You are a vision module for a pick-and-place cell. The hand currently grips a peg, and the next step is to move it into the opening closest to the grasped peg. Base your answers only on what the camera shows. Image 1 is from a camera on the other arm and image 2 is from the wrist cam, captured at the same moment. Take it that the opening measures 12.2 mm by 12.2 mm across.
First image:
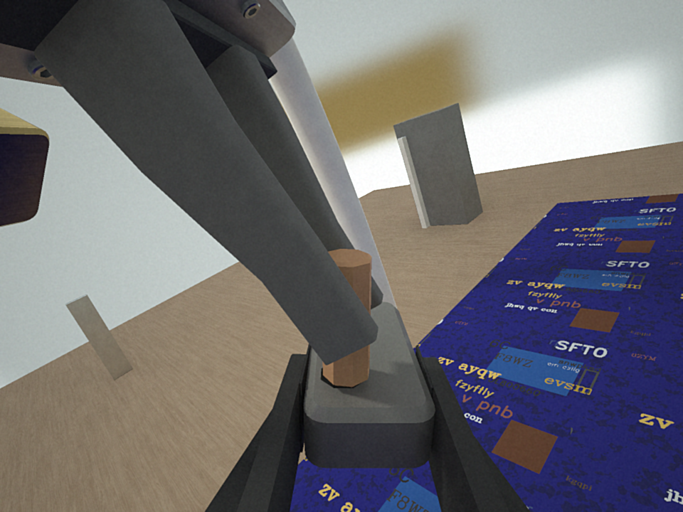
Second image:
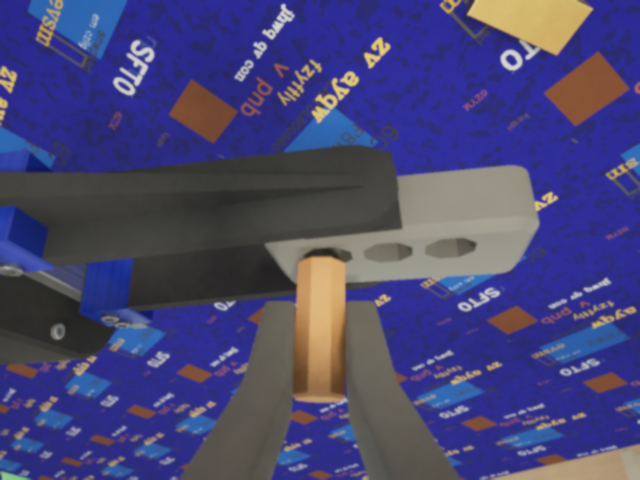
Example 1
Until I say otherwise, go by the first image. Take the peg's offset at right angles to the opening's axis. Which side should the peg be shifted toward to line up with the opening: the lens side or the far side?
the far side
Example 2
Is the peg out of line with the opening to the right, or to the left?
right
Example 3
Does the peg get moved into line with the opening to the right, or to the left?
left
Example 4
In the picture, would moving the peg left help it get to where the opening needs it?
Yes
